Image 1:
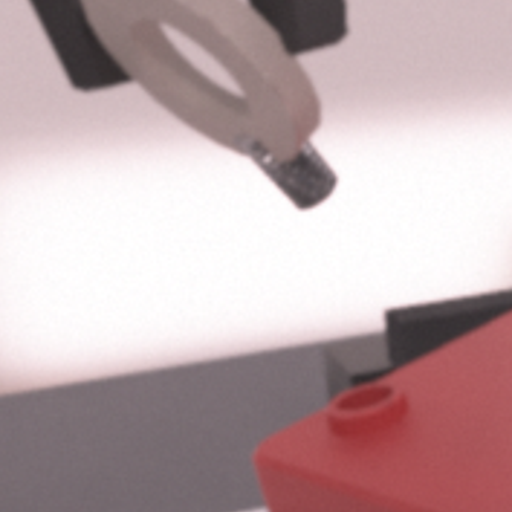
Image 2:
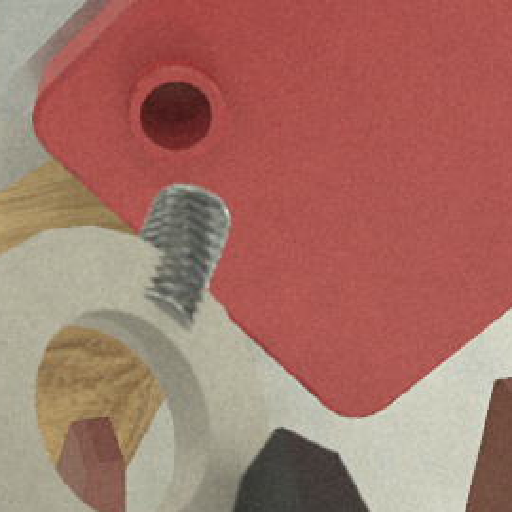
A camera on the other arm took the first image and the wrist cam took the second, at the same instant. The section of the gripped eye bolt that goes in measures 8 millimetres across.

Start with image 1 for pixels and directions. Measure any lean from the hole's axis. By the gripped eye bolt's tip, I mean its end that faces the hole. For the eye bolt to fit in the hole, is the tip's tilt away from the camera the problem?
Yes

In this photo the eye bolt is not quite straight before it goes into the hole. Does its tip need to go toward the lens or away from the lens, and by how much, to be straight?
Toward the lens, 20°

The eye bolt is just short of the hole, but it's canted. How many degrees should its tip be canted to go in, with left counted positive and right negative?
+23°

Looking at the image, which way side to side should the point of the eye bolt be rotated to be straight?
Left

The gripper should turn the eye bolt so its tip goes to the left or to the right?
So the tip goes to the left.

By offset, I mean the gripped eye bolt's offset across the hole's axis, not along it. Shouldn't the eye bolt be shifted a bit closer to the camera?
Yes

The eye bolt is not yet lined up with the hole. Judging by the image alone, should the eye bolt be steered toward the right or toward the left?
Toward the left

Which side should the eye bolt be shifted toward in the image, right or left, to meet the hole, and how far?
Left, 1.1 mm

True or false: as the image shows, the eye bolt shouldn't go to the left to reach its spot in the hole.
False
